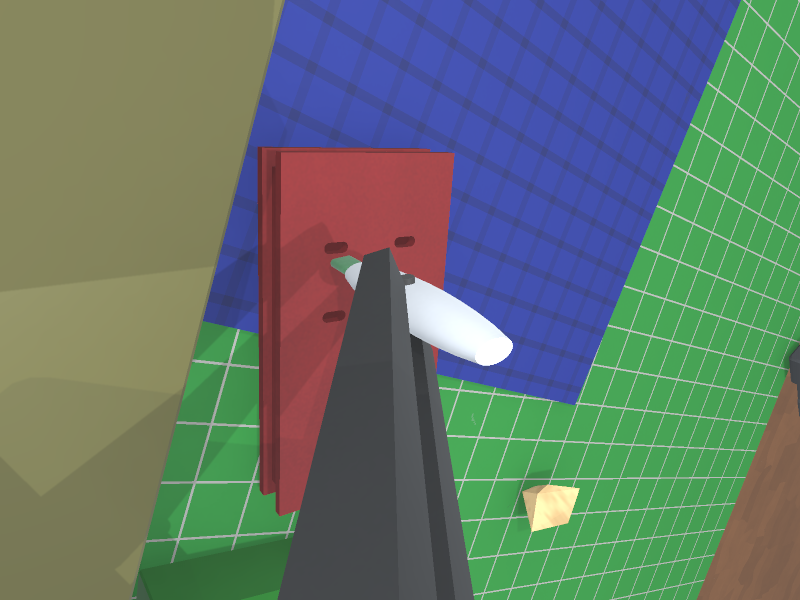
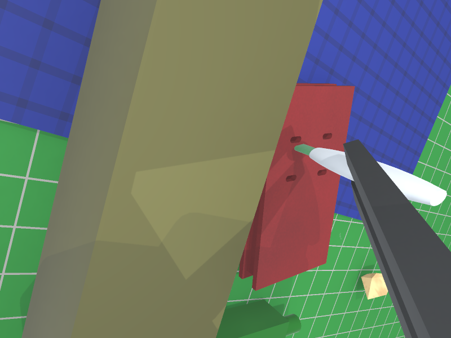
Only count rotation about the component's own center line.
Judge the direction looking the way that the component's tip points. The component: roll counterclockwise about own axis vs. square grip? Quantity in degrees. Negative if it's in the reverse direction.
-19
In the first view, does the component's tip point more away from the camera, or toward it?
Away
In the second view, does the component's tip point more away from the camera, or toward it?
Away
